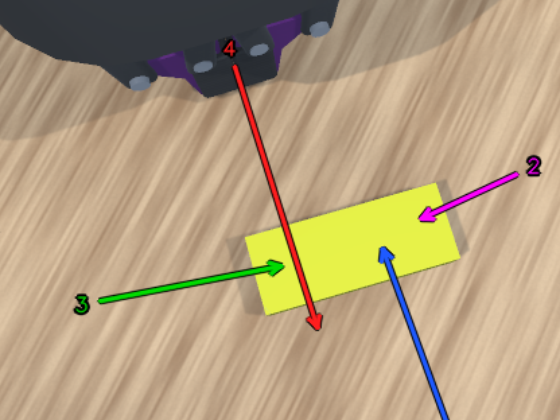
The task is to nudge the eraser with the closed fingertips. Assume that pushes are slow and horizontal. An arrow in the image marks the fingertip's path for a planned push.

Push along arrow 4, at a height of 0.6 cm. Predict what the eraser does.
It slides, and turns counterclockwise by about 55° (seen from above).

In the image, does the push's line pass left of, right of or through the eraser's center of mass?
Left of it

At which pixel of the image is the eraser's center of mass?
(351, 250)

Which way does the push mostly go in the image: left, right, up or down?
down

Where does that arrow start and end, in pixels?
From (234, 66) to (317, 327)
